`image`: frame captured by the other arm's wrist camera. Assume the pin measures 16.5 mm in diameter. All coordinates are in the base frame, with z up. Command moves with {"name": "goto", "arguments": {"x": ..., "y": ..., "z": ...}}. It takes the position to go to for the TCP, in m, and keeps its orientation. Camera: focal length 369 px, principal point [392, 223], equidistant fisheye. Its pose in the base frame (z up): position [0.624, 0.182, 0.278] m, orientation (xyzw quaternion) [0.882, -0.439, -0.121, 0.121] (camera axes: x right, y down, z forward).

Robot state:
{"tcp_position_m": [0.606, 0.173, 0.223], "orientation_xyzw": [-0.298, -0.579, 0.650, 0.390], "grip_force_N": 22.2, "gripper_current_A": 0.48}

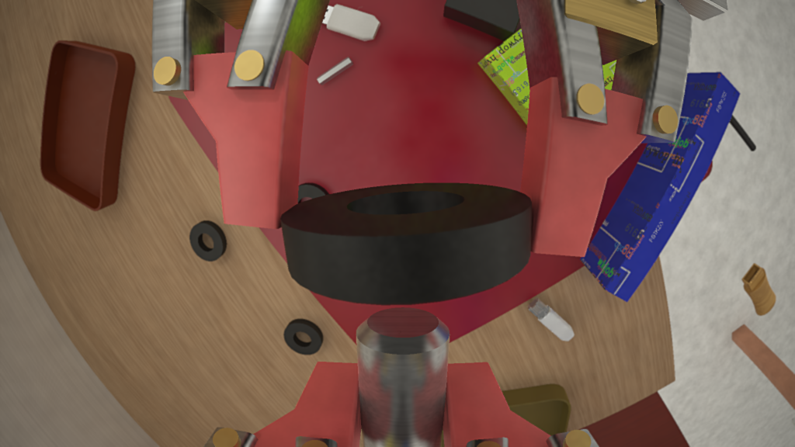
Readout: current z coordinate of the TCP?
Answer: 0.223
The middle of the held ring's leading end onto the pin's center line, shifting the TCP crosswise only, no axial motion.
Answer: {"name": "goto", "arguments": {"x": 0.605, "y": 0.174, "z": 0.222}}
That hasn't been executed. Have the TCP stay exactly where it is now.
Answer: {"name": "goto", "arguments": {"x": 0.606, "y": 0.173, "z": 0.223}}
